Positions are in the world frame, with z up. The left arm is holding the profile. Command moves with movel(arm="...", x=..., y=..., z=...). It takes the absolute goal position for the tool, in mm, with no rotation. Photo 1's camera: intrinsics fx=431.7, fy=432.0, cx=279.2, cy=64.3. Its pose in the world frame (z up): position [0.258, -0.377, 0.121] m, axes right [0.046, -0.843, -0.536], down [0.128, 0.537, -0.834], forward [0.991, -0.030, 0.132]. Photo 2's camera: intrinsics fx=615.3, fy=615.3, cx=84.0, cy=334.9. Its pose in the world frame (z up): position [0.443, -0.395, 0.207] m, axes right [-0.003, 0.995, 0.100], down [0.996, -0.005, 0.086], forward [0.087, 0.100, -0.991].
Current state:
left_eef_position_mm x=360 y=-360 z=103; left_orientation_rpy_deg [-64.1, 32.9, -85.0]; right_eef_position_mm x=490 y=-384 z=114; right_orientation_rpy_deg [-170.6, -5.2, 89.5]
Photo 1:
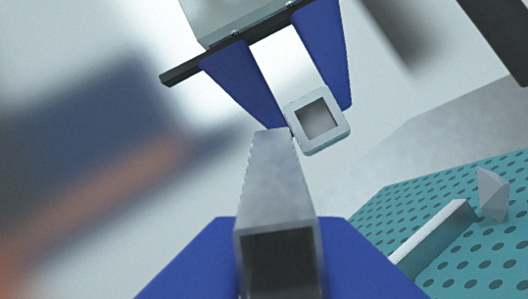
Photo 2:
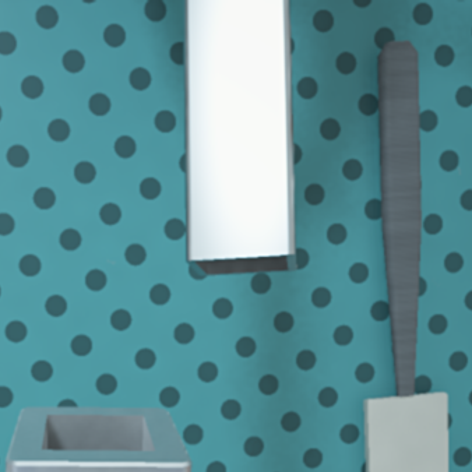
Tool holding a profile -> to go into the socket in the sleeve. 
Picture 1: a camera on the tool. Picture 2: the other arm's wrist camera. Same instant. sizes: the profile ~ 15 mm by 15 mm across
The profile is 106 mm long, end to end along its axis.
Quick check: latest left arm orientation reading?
[-64.1, 32.9, -85.0]
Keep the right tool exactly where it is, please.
movel(arm="right", x=490, y=-384, z=114)
